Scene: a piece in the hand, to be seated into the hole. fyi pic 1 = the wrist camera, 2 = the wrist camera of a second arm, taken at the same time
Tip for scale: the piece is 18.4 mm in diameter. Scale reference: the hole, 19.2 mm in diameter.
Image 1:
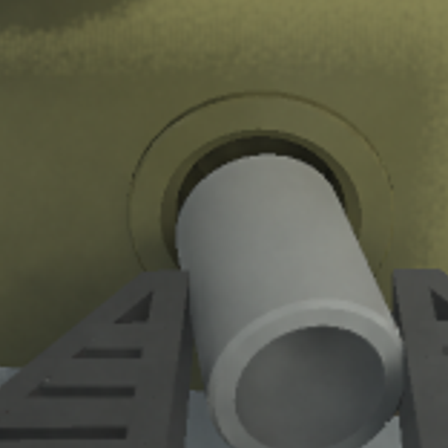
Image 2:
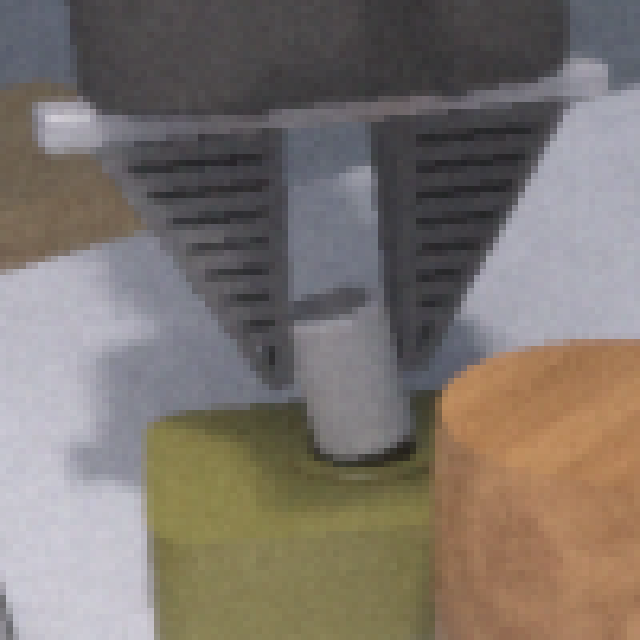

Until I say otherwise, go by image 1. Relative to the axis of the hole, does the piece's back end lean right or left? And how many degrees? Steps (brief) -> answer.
Leading end at (259,229)
20 mm back along its center line: (297,347)
If it were straight, that would be at (256,345)
The difference has a component of 41.3 px right
At about 10.74 px/mm, that's 41.3 / 10.74 = 3.8 mm
Its back end leans asin(3.8 / 20) = 11° that way, so its leading end points left
Answer: Right, 11 degrees
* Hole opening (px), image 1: (260,220)
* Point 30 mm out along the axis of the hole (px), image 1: (255,405)
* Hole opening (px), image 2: (364,441)
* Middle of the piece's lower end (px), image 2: (364,432)
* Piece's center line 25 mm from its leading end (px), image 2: (333,309)
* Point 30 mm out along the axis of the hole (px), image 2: (359,288)
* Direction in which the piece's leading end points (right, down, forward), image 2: [0.22, 0.91, 0.35]
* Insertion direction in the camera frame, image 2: [0.03, 0.94, 0.33]
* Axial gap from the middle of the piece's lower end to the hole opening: 1.9 mm
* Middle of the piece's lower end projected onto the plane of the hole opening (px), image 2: (365,441)
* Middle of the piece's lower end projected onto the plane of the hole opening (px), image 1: (259,220)
